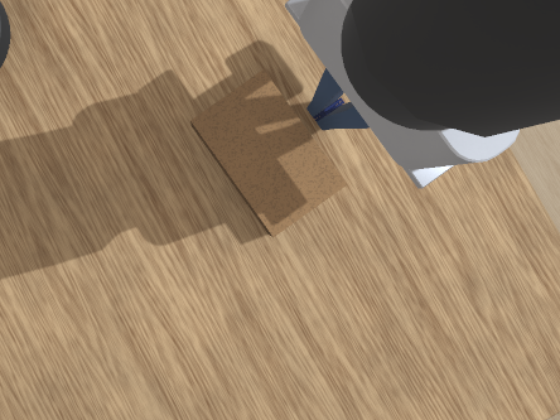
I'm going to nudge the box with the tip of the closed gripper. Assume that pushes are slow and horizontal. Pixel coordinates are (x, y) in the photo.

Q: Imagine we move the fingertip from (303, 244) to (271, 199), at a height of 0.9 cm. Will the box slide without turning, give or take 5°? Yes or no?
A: No
